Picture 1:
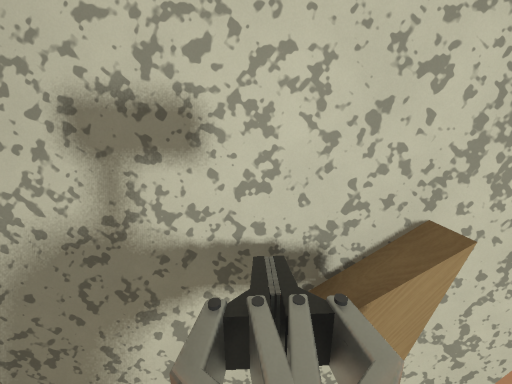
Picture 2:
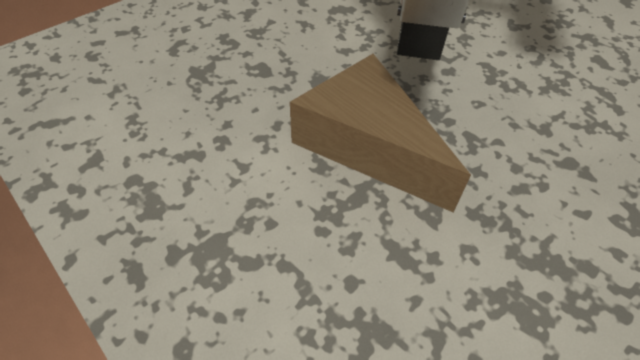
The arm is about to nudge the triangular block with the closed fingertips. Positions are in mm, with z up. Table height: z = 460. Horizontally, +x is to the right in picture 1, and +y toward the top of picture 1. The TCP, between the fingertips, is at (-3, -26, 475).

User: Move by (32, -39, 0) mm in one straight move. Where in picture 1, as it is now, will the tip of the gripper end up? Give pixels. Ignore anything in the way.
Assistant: (323, 333)

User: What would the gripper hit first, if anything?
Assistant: The triangular block

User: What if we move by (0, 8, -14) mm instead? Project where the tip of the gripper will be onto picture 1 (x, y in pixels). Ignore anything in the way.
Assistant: (266, 248)

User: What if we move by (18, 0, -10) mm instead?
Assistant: (297, 264)

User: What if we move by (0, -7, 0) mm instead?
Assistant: (268, 287)

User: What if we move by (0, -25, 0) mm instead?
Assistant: (267, 316)

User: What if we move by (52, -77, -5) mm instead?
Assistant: (347, 373)

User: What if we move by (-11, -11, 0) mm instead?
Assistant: (247, 294)

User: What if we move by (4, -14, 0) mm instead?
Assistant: (274, 299)
